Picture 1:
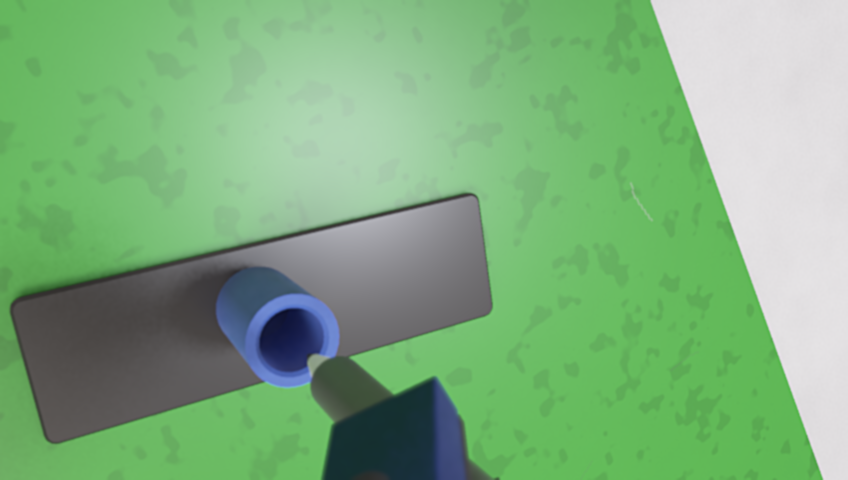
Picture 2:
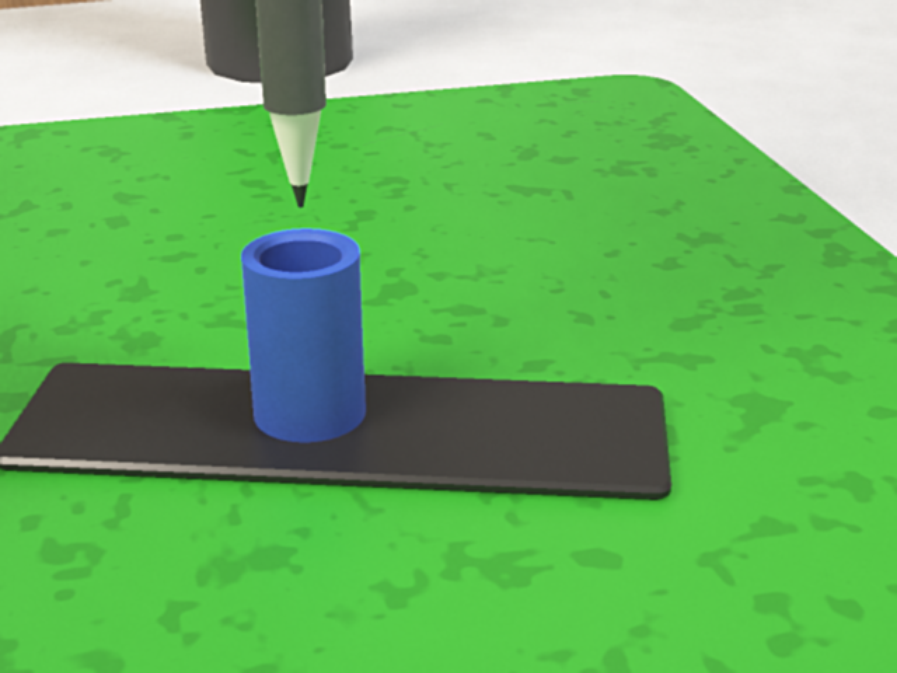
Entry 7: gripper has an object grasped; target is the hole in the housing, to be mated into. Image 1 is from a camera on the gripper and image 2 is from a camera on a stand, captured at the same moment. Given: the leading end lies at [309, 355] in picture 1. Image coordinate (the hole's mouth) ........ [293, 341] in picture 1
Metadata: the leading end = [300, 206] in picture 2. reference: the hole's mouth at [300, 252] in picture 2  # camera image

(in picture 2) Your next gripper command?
It's lined up and straight, so slide it straight in.
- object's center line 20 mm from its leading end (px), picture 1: [340, 386]
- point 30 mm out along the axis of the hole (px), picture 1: [337, 384]
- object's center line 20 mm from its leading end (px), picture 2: [294, 93]
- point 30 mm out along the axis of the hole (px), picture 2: [290, 85]
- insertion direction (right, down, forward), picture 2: [0.00, 0.88, 0.47]
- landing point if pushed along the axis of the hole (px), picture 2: [303, 254]
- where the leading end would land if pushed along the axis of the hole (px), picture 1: [297, 344]
